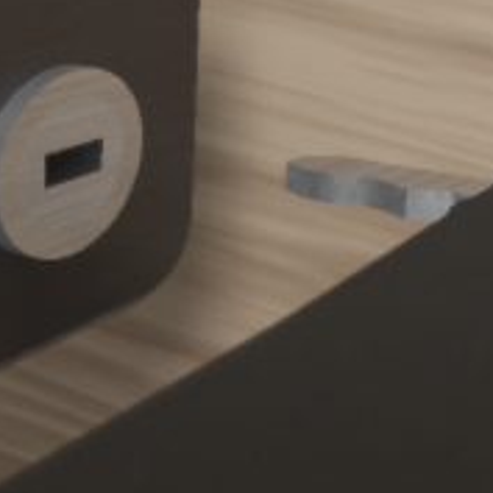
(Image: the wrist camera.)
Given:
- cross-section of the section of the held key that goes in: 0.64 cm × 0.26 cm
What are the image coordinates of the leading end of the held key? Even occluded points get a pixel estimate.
(292,173)
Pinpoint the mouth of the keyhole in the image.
(74,162)
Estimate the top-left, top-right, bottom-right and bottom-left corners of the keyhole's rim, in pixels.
(44,154), (102,136), (101,170), (43,189)
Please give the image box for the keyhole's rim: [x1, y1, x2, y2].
[43, 136, 102, 189]
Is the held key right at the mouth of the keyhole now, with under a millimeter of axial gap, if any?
No
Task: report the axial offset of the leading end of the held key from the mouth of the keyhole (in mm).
22.3 mm
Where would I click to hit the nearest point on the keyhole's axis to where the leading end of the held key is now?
(274,199)
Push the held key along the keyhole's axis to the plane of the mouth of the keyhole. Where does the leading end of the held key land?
(95,138)
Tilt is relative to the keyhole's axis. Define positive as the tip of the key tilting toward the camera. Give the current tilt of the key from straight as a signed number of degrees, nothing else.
-3
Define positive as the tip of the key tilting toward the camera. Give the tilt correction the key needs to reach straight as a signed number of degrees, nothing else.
3
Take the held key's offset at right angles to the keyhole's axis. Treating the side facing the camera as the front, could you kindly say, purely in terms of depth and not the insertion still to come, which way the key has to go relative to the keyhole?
Toward the front
